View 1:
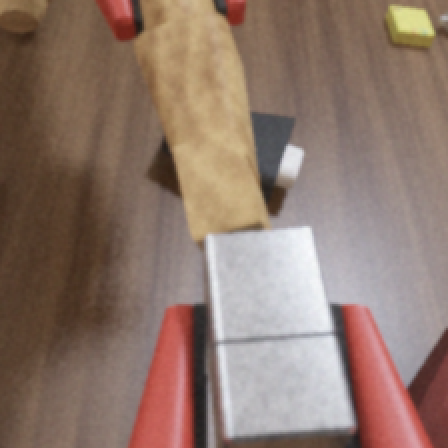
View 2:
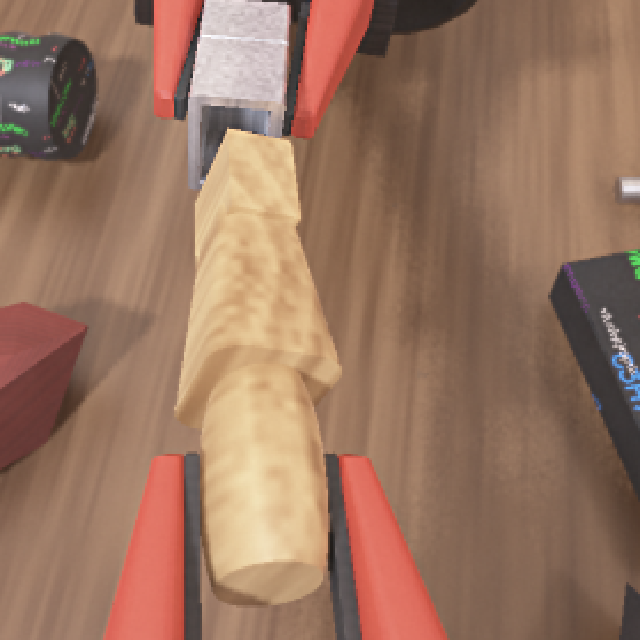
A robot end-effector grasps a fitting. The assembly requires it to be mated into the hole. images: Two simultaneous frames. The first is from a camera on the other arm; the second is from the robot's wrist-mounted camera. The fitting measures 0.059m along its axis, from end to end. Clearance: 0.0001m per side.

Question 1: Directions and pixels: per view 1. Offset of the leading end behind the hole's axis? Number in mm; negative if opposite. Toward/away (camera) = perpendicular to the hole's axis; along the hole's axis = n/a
1.1
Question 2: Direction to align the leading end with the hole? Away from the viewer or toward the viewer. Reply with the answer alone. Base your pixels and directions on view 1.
Toward
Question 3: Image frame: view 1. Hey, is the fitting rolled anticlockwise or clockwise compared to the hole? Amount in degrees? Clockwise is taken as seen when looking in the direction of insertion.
15 degrees clockwise
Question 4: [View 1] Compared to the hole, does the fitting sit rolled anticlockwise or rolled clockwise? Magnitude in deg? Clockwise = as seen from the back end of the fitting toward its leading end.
15 degrees clockwise
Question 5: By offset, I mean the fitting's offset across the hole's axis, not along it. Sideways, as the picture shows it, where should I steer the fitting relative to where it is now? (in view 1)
Further right
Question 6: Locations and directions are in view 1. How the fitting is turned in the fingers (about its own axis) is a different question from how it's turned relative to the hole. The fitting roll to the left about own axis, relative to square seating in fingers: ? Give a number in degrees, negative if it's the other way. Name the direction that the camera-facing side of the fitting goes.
15
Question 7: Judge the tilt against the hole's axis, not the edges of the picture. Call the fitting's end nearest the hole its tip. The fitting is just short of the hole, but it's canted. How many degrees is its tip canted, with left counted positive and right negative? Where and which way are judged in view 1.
-6°
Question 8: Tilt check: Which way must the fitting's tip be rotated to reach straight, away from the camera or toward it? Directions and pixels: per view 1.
The tip must be rotated 3° toward the camera.
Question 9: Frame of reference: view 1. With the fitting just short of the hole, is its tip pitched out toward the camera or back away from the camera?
Back away from the camera
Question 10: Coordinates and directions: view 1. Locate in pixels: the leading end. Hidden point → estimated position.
[240, 254]
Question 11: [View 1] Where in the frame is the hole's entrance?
[254, 270]
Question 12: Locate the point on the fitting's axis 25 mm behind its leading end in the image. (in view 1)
[205, 116]
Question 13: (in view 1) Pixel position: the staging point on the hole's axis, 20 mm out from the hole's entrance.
[236, 153]
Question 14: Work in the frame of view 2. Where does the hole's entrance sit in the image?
[233, 148]
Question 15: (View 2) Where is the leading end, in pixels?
[241, 170]
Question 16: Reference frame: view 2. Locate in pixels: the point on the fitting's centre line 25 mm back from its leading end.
[249, 307]
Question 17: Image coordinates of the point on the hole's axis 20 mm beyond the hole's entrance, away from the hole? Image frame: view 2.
[222, 253]
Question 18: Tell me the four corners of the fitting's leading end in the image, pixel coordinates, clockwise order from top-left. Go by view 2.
[228, 128], [288, 140], [252, 209], [197, 198]
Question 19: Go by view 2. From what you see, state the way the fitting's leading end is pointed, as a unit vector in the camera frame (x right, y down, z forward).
[0.00, -0.73, 0.68]
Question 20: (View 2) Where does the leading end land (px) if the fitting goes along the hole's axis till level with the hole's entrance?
[242, 155]
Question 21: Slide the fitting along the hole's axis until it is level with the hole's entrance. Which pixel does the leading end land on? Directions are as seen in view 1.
[243, 275]
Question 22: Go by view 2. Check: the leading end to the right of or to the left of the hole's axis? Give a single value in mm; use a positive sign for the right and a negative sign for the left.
1.5
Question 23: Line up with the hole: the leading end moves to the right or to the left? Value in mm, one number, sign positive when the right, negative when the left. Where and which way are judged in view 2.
-1.5
